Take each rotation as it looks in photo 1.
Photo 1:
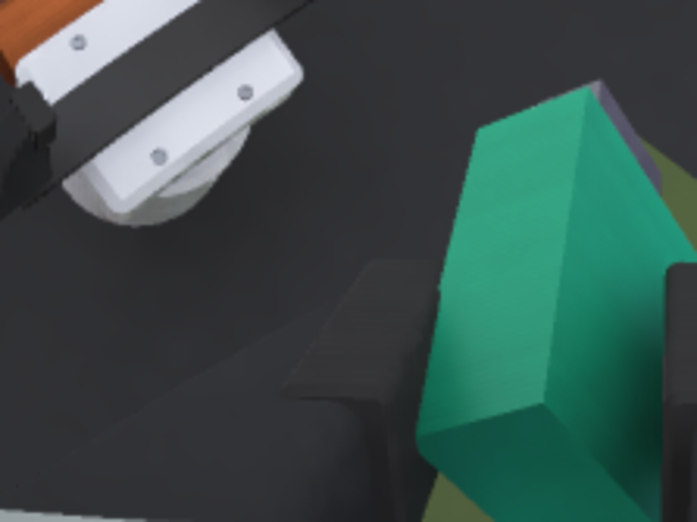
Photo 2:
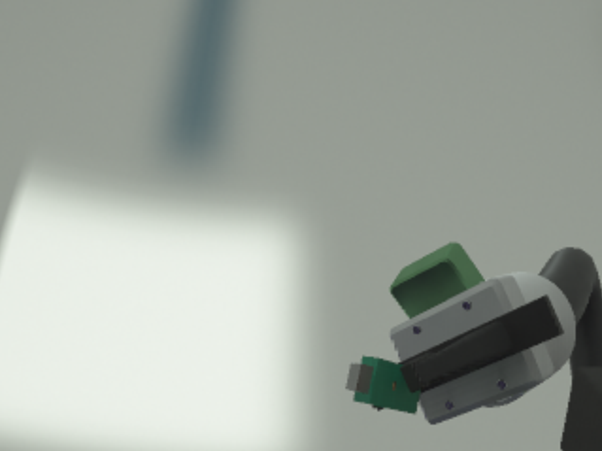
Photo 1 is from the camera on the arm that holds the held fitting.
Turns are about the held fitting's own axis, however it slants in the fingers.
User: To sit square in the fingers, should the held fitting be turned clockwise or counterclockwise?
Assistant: clockwise
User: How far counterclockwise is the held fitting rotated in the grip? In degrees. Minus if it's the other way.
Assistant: 26
